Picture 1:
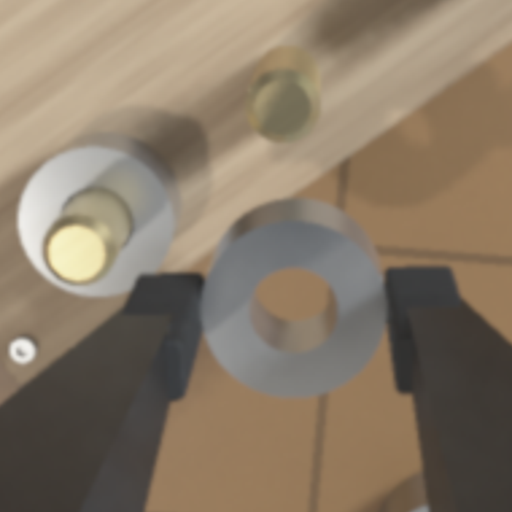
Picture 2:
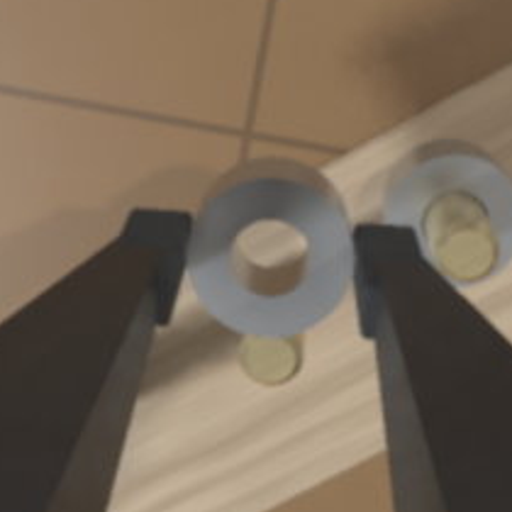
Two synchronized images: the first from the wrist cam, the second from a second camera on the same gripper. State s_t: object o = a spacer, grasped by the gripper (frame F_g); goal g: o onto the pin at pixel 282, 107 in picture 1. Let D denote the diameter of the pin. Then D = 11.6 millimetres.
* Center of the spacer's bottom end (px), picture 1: (295, 281)
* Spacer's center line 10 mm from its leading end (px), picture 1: (294, 303)
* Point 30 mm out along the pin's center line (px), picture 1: (277, 150)
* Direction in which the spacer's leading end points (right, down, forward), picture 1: [0.00, -0.18, 0.98]
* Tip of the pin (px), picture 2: (270, 359)
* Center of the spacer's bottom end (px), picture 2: (272, 231)
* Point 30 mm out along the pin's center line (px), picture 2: (263, 447)
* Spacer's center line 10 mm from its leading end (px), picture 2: (270, 252)
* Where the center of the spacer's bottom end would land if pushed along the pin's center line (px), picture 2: (273, 220)
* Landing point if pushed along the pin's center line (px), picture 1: (295, 269)

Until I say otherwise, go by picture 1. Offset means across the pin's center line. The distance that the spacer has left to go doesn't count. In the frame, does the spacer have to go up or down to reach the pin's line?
It has to go up in the frame.

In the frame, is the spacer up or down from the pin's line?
It's down from the line in the frame.

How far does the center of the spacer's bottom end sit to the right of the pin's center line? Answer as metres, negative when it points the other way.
0.0019

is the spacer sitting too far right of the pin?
yes

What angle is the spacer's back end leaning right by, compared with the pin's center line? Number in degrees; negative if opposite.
0

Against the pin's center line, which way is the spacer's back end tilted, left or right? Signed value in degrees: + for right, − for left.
0
